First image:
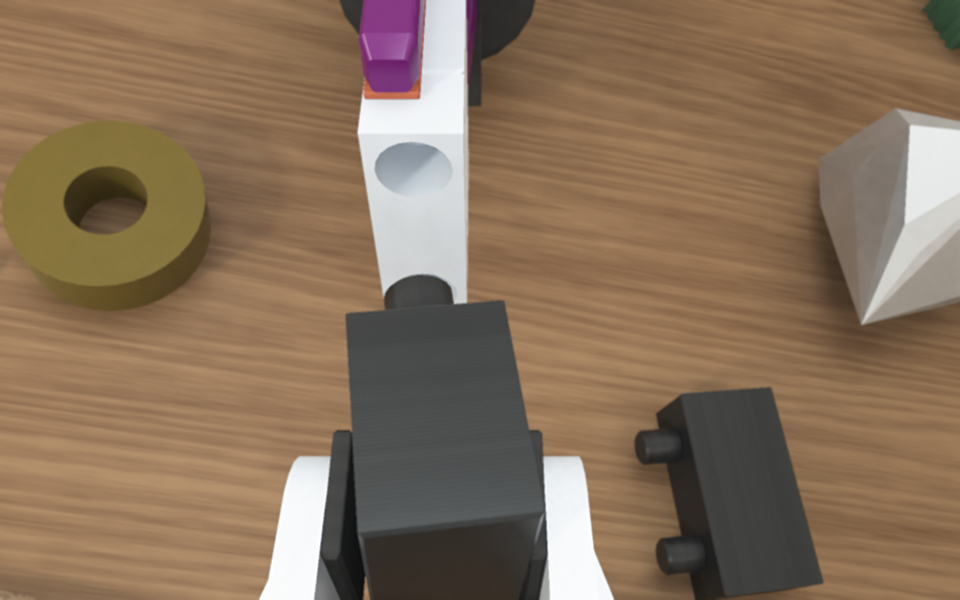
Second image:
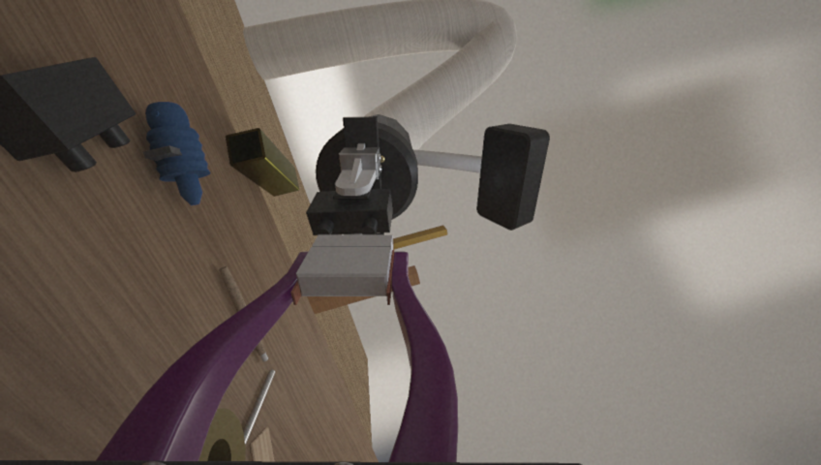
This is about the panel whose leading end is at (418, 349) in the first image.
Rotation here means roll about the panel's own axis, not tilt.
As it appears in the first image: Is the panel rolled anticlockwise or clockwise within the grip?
Clockwise
